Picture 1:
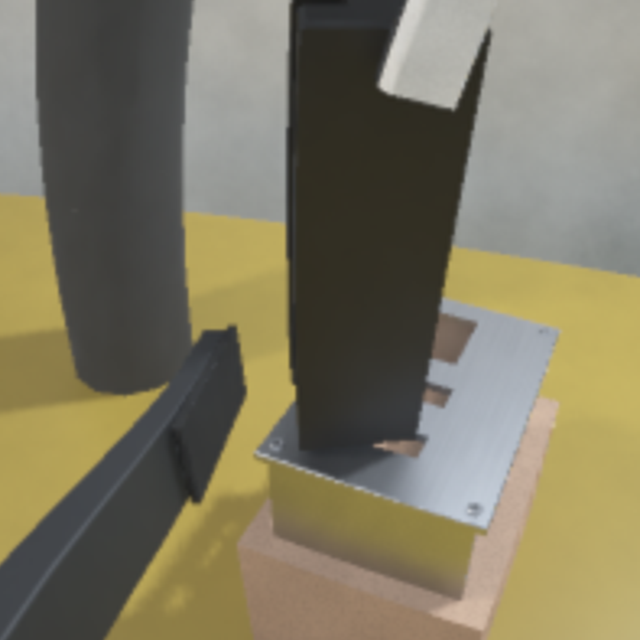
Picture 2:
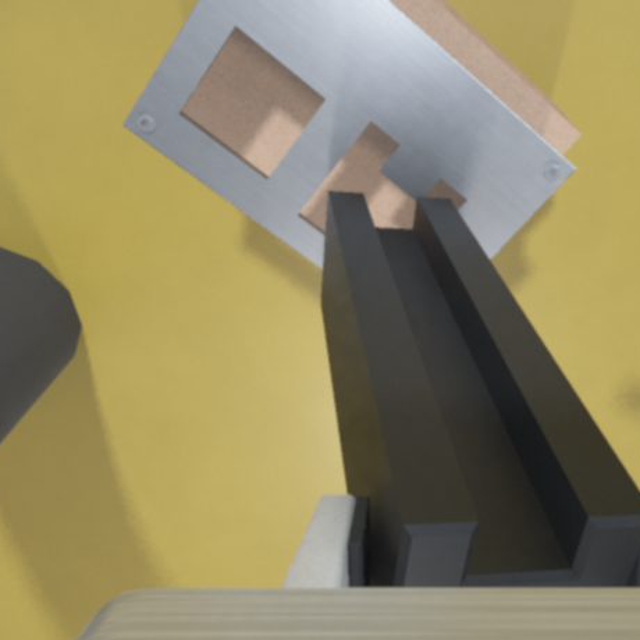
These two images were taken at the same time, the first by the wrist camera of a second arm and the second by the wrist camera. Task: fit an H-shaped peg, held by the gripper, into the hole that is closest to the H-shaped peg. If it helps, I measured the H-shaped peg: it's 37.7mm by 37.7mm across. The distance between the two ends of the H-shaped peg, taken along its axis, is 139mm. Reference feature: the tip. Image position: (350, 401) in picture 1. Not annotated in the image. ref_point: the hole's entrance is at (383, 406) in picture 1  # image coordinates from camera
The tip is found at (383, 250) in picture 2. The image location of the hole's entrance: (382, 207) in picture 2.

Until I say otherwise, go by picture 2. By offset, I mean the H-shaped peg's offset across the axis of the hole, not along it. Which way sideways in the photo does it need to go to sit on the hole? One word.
left

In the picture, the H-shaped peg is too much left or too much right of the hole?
Too much right

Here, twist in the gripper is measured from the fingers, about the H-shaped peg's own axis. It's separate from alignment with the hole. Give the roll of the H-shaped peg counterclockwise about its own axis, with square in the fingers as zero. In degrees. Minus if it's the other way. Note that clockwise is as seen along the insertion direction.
-8

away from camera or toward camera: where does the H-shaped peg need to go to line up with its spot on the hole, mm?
toward camera, 12.1 mm

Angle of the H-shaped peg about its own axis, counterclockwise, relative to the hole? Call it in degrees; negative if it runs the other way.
32

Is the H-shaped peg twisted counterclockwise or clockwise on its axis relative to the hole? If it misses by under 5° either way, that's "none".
counterclockwise

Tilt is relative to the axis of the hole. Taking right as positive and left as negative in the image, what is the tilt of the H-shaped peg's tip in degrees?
-11°

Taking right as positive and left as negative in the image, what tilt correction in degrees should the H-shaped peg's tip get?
11°

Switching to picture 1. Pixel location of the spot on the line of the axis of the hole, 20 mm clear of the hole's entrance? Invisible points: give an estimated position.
(387, 359)

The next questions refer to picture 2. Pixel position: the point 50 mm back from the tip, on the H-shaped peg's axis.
(410, 328)

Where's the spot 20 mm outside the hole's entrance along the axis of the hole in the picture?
(378, 229)

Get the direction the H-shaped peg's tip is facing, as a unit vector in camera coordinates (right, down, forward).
[-0.19, -0.50, 0.85]

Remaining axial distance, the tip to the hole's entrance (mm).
5.1 mm

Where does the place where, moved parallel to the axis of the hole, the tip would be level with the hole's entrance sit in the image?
(384, 244)

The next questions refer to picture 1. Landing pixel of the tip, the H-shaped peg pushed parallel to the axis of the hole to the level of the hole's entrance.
(349, 412)

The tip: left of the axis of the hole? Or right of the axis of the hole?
left

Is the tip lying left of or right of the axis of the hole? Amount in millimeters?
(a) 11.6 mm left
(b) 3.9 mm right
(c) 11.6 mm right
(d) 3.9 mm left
a
